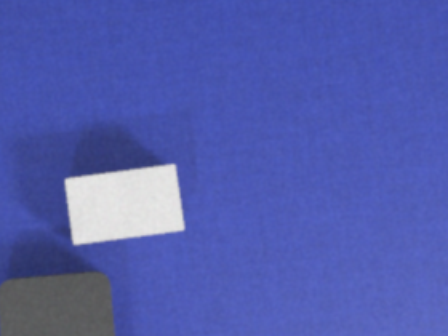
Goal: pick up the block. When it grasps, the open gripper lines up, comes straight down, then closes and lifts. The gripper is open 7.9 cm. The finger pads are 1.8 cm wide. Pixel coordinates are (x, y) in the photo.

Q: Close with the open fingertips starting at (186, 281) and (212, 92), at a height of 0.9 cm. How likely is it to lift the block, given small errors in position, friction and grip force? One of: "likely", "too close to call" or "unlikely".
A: unlikely
